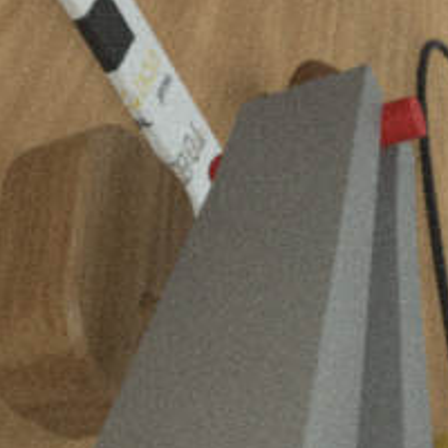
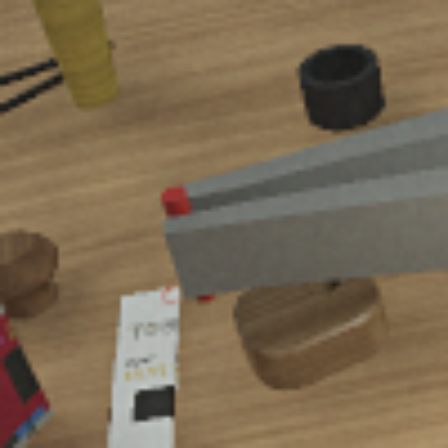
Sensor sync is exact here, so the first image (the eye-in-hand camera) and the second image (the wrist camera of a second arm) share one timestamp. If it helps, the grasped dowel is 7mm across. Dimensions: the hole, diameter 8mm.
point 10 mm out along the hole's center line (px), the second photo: (317, 256)
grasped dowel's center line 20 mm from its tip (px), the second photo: (190, 246)
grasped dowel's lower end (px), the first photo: (210, 177)
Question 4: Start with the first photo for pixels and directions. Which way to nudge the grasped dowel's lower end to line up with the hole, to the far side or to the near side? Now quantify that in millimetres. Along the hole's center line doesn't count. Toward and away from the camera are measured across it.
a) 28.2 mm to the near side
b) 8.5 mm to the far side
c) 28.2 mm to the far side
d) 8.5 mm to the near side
a
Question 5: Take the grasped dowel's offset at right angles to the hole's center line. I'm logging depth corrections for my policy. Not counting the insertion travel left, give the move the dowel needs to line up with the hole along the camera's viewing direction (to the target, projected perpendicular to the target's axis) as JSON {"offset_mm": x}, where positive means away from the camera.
{"offset_mm": -28.2}
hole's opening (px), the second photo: (323, 283)
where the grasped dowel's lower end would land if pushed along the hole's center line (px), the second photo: (207, 300)
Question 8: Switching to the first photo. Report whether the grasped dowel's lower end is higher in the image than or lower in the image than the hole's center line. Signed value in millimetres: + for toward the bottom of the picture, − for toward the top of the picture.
-19.0
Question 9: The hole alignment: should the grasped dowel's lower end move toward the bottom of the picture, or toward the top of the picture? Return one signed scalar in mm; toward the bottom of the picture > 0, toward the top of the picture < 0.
+19.0
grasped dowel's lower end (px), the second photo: (207, 299)
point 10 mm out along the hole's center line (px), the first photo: (216, 305)
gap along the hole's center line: 0.2 mm
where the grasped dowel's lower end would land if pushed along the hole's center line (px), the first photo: (209, 177)
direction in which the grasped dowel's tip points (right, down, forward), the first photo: [-0.90, 0.32, 0.30]
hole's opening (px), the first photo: (156, 320)
